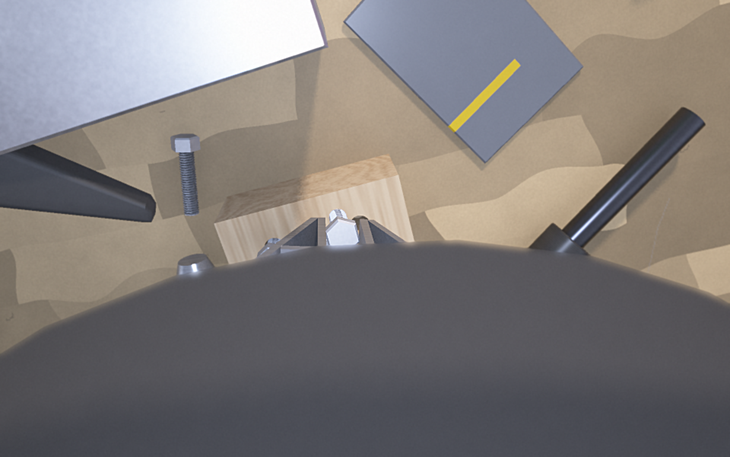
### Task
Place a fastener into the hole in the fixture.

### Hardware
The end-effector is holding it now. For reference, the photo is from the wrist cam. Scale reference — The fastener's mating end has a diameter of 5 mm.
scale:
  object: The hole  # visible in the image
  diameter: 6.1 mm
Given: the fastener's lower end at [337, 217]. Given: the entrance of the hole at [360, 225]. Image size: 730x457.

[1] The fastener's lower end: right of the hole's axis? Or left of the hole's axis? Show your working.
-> Tip at [337, 217], hole at [360, 225]
Gap along the axis ≈ 7.8 mm
Pushed straight in, it lands at [336, 208]
Its miss has a component of 20.8 px left
Scale that way ≈ 3.37 px/mm
Offset = 20.8 / 3.37 = 6.2 mm
Final answer: left
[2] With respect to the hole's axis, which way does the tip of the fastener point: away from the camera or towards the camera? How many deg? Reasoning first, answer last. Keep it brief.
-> If it were straight, the fastener would be seen about 20° from end-on
It's seen about 11° from end-on
Its tail end leans 20 - 11 = 9° towards the camera, so its tip points away from the camera
Final answer: 9 degrees away
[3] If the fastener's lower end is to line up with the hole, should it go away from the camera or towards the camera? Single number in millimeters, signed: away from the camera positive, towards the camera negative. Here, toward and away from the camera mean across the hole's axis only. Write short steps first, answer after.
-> Tip at [337, 217], hole at [360, 225]
Gap along the axis ≈ 7.8 mm
Pushed straight in, it lands at [336, 208]
Its miss has a component of 19.6 px towards the camera
Scale that way ≈ 3.18 px/mm
Offset = 19.6 / 3.18 = 6.2 mm
Final answer: 6.2
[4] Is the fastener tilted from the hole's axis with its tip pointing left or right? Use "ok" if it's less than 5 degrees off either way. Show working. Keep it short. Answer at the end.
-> Tip at [337, 217]
20 mm back along its center line: [341, 232]
If it were straight, that would be at [339, 244]
The difference has a component of 3.3 px right
At about 4.01 px/mm, that's 3.3 / 4.01 = 0.8 mm
Its tail end leans asin(0.8 / 20) = 2° that way, so its tip points left
Final answer: ok
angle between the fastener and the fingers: 9 degrees
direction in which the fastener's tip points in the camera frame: [-0.09, -0.20, 0.97]
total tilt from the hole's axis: 9 degrees
